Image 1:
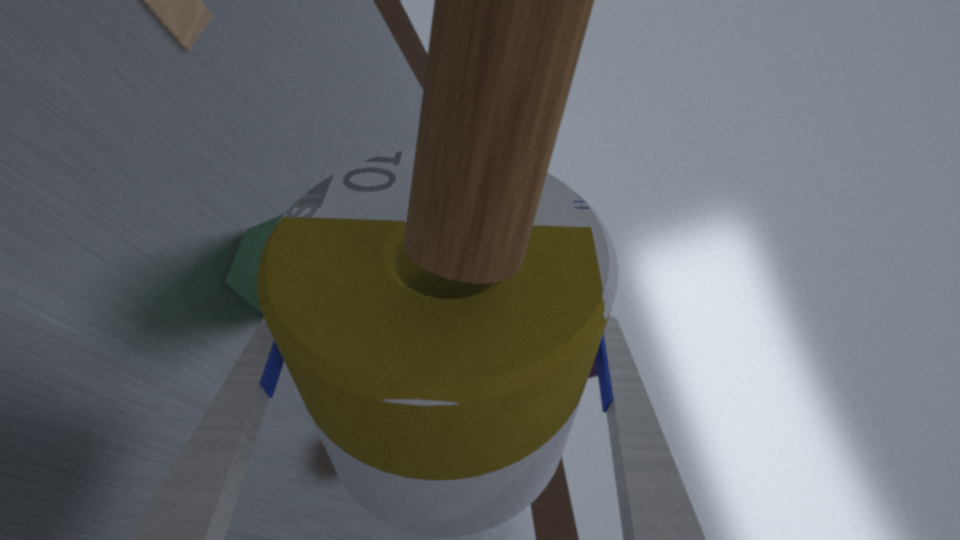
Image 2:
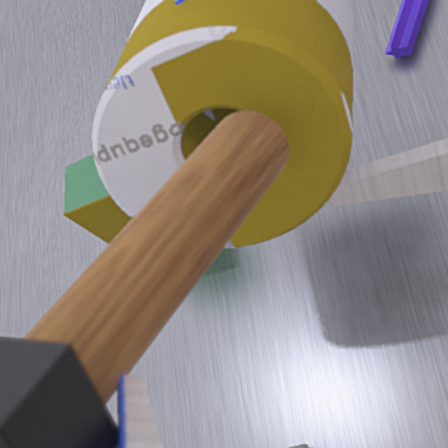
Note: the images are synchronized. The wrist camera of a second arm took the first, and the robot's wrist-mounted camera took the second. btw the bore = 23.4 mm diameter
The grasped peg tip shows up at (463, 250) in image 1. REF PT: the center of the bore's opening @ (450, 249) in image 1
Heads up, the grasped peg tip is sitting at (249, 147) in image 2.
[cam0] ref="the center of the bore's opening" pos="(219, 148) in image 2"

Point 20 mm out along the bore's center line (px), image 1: (447, 166)
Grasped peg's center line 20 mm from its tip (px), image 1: (486, 136)
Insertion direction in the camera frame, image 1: [-0.01, 0.69, 0.72]
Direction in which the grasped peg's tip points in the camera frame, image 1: [-0.18, 0.84, 0.51]
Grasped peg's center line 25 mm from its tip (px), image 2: (207, 198)
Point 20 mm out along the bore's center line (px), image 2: (209, 190)
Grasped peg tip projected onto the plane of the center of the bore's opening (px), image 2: (253, 126)
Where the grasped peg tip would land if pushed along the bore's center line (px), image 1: (463, 290)
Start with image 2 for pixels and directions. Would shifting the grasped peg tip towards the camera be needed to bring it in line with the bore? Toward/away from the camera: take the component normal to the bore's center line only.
No
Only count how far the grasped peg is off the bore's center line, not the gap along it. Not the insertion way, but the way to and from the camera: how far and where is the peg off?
8.2 mm too close to the camera
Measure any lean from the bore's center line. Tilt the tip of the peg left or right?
Left
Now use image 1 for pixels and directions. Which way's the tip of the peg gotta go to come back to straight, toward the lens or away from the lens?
Away
